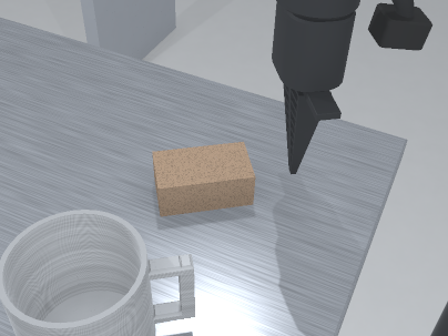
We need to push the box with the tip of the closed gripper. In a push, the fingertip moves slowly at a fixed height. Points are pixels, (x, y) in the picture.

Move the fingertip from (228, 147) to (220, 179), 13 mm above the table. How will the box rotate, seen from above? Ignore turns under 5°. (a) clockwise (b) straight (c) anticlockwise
a
